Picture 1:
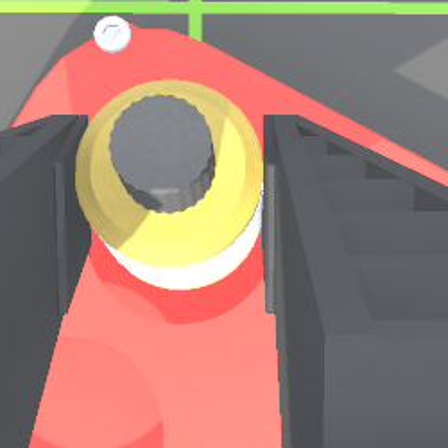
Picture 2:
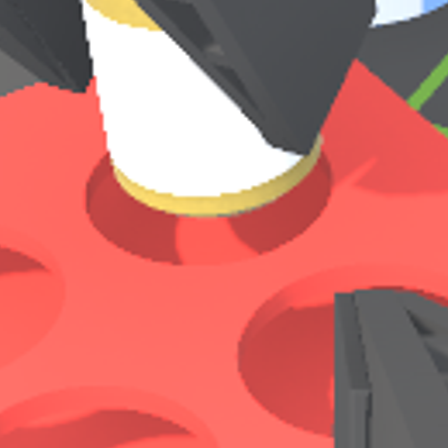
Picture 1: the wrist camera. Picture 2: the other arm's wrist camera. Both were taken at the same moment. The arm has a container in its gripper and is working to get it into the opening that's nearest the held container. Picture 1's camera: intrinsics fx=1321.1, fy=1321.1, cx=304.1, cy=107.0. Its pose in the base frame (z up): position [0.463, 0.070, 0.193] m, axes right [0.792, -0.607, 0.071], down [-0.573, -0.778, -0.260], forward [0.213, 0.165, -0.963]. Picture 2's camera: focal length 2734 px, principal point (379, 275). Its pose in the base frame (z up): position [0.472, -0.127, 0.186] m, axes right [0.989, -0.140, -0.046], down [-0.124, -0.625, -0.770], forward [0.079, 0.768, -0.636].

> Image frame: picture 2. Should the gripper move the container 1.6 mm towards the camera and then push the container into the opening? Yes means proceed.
No. Tilt the container's top 2 deg right, pivoting on its lower end. Then make that move, and slide it straight in.
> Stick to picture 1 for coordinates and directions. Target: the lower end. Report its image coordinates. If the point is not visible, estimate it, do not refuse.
(182, 211)
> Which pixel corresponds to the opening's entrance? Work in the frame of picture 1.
(181, 228)
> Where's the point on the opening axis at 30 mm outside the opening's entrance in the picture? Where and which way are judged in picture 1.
(176, 183)
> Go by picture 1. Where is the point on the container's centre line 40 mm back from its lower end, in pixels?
(161, 148)
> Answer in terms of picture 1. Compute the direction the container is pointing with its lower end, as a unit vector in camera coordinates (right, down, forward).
[-0.03, 0.24, 0.97]
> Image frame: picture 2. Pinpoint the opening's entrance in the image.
(208, 186)
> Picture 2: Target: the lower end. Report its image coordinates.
(219, 165)
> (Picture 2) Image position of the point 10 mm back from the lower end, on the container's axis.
(207, 86)
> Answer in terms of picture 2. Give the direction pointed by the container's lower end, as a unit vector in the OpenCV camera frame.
[0.09, 0.77, 0.63]
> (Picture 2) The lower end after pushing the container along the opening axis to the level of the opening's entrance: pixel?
(220, 175)
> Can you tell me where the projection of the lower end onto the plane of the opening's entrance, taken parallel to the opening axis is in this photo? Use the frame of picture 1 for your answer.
(183, 213)
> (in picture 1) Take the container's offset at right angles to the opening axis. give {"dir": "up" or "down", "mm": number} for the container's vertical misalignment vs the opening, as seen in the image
{"dir": "up", "mm": 2.1}
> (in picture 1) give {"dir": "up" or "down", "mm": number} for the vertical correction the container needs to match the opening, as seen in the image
{"dir": "down", "mm": 2.1}
